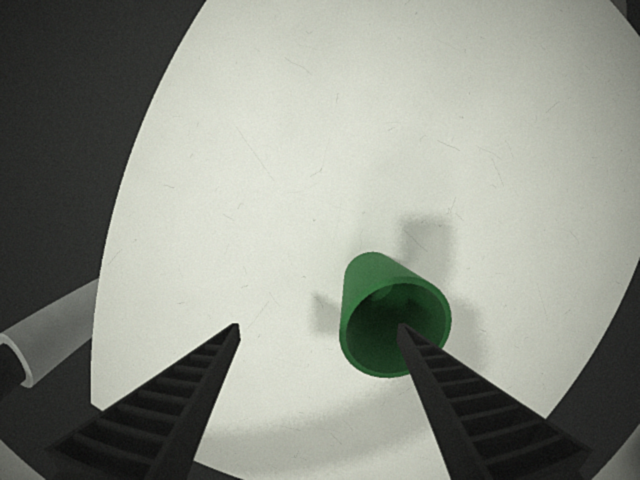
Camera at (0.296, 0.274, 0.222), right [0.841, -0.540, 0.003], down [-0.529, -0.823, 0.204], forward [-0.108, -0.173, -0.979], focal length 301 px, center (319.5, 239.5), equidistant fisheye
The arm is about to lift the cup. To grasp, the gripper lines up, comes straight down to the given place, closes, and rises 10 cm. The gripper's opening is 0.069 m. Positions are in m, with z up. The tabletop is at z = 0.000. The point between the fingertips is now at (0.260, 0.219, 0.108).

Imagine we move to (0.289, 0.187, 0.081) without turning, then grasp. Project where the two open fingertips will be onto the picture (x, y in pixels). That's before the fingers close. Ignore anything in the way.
(331, 327) and (452, 322)

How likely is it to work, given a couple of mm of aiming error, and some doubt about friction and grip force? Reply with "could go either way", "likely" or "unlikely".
likely

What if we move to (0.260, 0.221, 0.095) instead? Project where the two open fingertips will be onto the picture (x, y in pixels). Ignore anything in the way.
(243, 315) and (388, 315)

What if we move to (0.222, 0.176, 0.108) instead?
(237, 420) and (367, 423)
